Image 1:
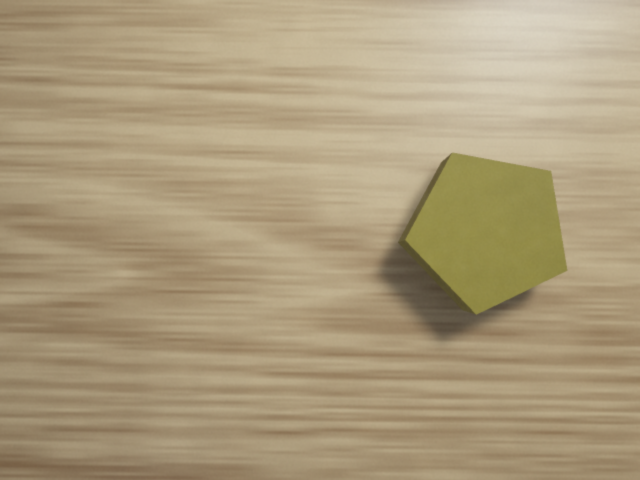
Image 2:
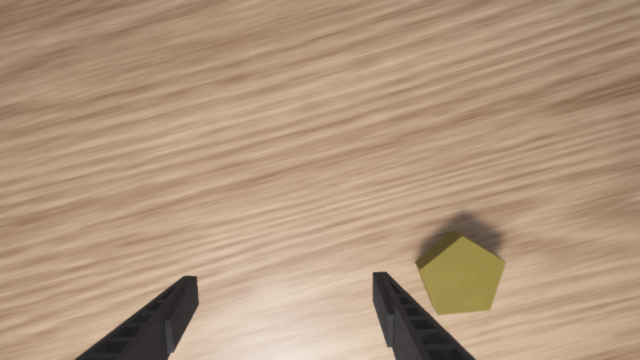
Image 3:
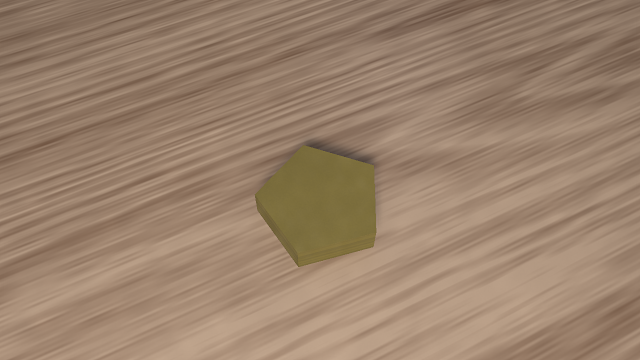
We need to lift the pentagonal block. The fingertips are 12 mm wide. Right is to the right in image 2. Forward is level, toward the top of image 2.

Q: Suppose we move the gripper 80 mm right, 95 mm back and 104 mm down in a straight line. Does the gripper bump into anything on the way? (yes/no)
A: no
